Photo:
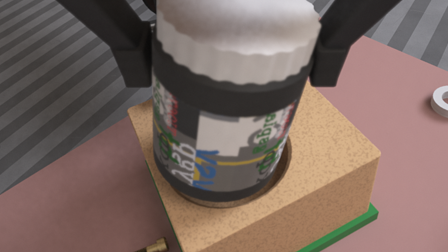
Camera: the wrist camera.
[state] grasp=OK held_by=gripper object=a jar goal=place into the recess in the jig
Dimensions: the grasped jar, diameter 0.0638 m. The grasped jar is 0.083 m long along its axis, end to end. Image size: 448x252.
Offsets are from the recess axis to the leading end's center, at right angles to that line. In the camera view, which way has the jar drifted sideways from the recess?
To the left

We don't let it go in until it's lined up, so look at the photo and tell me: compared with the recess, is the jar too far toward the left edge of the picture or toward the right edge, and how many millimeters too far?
Toward the left edge, 5.6 mm

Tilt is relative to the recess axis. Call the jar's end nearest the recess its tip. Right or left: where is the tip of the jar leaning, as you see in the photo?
left

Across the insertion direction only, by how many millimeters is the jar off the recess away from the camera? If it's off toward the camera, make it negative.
-5.8 mm

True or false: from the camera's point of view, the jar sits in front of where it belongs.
True

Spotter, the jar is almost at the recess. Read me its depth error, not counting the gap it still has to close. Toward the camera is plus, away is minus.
+5.8 mm
